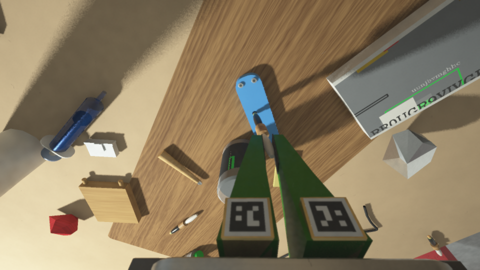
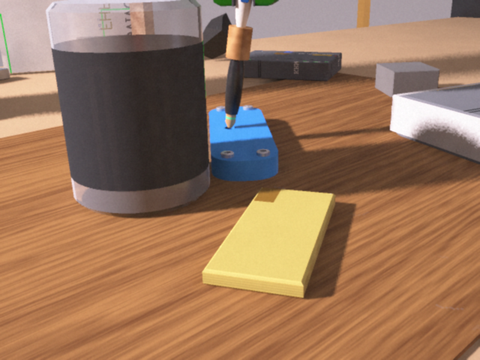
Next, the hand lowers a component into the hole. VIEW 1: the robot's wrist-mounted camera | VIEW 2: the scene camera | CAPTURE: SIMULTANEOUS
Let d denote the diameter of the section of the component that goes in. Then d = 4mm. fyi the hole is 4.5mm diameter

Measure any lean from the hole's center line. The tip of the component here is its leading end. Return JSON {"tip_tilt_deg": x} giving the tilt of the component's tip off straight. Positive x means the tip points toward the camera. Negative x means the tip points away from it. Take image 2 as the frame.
{"tip_tilt_deg": -2}

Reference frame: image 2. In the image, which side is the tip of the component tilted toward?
Left
